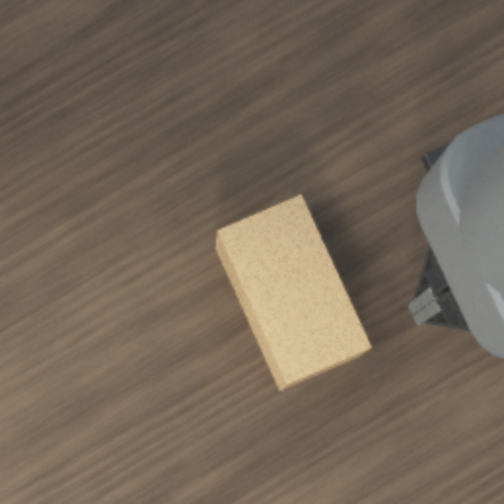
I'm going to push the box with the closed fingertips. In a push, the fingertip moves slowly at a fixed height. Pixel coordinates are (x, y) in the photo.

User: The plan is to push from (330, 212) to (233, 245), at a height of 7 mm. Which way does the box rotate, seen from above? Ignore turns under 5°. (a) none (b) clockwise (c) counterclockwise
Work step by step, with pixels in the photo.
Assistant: In the photo, it goes mostly left.
The center of mass is at (290, 295). Projected to the push's height, it's at (288, 299).
The push's line passes above the center of mass.
Pushing left, above the center of mass, turns it counterclockwise.
Answer: c
